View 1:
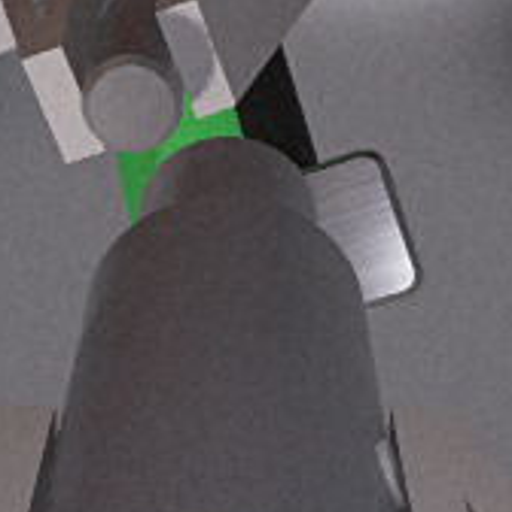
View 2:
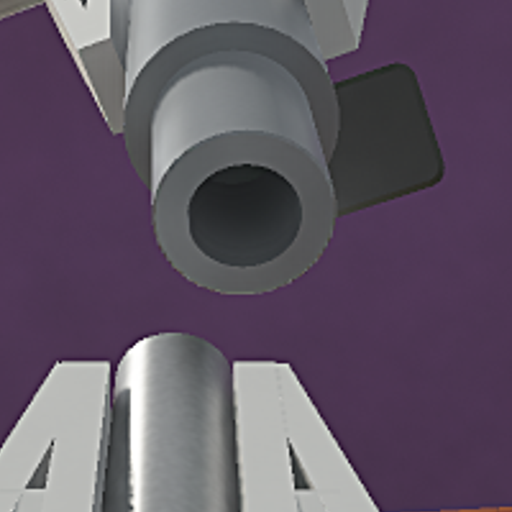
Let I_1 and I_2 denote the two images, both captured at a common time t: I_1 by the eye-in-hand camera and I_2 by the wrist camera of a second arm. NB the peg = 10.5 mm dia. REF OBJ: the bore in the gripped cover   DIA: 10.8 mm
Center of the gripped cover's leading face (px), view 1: [227, 218]
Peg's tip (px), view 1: [131, 106]
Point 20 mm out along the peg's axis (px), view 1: [120, 171]
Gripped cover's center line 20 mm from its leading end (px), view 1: [225, 314]
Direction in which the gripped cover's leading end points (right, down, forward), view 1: [-0.02, -0.44, 0.90]
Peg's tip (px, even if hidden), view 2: [174, 378]
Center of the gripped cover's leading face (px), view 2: [244, 216]
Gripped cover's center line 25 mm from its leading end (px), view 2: [229, 114]
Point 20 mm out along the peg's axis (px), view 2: [177, 276]
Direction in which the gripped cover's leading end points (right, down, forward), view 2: [0.02, 0.48, -0.88]
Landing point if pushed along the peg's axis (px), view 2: [249, 273]
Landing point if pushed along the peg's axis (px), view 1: [226, 178]
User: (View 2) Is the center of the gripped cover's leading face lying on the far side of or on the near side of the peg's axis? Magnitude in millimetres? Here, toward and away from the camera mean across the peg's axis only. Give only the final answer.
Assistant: 10.5 mm to the near side
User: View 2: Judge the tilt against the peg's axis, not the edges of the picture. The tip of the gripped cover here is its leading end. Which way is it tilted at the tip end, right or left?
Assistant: right
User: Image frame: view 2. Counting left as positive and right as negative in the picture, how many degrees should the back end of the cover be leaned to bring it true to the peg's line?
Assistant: -2°
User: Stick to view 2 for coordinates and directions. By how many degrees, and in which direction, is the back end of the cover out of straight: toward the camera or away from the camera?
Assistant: 3°, toward the camera
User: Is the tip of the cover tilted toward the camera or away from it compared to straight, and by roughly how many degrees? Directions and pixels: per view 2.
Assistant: Away from the camera, 3°
